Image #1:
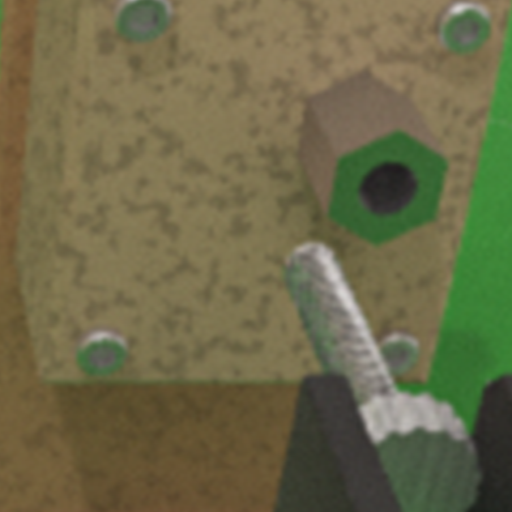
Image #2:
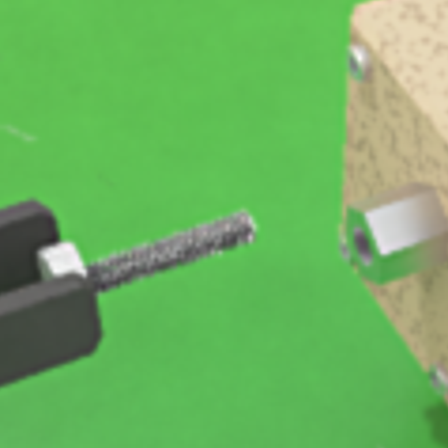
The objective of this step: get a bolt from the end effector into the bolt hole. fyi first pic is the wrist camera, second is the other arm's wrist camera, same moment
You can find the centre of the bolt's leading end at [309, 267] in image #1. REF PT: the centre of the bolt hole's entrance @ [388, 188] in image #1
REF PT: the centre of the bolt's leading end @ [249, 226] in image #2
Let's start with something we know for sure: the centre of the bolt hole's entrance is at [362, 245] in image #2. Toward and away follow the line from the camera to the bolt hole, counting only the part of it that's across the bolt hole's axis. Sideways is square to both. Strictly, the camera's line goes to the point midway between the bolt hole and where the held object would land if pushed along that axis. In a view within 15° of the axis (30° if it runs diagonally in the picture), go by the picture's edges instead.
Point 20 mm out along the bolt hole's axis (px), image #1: [452, 310]
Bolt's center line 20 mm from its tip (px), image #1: [370, 408]
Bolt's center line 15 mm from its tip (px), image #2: [154, 258]
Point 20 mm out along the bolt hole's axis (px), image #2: [237, 290]
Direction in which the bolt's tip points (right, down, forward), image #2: [0.88, -0.37, 0.28]
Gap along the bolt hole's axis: 13.0 mm
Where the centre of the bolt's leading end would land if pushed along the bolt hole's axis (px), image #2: [328, 199]
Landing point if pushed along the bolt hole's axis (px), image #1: [275, 189]
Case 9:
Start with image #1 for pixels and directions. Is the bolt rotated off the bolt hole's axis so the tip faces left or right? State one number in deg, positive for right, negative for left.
0
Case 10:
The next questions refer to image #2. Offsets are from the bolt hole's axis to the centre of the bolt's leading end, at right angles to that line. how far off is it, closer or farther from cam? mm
farther, 7.6 mm
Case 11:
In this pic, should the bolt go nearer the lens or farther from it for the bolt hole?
Nearer
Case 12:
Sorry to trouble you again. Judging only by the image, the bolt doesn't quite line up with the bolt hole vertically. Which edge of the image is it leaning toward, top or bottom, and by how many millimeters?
Top, 7.9 mm
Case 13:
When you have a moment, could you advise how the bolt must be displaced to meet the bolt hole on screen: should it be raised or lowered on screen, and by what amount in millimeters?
Lowered, 7.9 mm
